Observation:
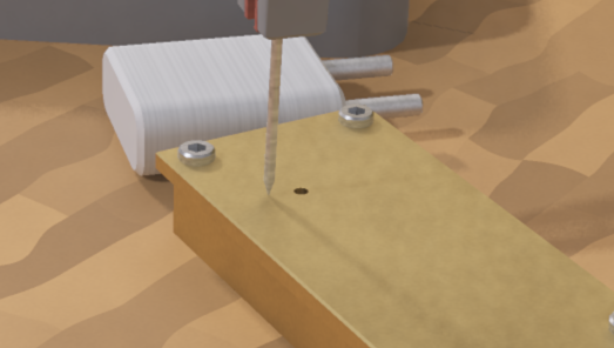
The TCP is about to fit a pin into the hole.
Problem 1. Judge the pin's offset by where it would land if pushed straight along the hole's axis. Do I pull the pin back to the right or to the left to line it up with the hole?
right
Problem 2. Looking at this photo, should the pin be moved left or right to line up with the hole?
It should be moved right.
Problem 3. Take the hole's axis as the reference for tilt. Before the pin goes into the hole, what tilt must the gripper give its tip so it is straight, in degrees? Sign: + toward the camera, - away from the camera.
+2°
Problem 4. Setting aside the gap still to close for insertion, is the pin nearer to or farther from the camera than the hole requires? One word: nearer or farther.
nearer
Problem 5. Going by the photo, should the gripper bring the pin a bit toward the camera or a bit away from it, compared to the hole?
A bit away from the camera, 2.0 mm.
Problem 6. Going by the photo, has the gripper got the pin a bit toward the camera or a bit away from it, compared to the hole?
A bit toward the camera, 2.0 mm.
